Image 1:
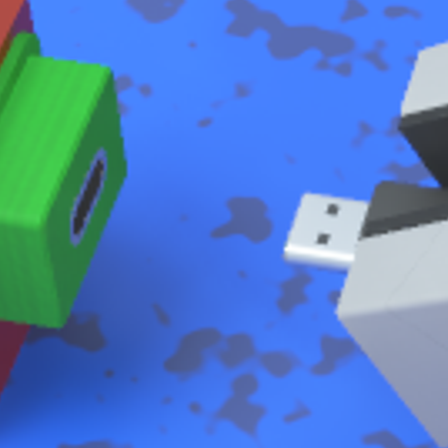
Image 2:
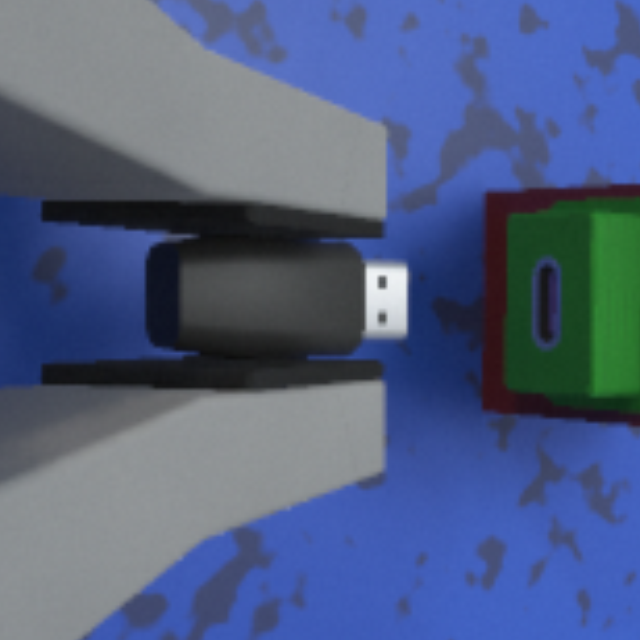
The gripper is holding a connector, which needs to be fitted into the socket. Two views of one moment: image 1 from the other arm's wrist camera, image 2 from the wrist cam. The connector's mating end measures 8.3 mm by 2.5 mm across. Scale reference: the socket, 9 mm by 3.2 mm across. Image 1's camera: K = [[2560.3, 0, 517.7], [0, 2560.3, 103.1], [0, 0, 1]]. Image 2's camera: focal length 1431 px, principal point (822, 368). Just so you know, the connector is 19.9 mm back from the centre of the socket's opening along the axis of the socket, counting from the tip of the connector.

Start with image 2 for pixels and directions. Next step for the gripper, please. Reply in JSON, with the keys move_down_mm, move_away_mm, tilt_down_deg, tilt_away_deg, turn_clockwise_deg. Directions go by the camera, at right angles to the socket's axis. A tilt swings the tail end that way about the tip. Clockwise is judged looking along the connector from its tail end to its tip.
{"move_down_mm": 0.0, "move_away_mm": 0.0, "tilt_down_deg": 0, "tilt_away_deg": 0, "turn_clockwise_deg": 0}
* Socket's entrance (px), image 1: (88, 196)
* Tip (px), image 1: (294, 228)
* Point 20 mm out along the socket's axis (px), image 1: (295, 228)
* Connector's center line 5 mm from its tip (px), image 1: (346, 236)
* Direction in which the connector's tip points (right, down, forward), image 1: [-0.98, -0.14, 0.13]
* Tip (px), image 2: (402, 300)
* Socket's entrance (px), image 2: (547, 303)
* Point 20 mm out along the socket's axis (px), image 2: (401, 300)
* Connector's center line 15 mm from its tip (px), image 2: (271, 297)
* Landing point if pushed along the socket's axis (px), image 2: (546, 303)
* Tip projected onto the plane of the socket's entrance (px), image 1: (88, 196)
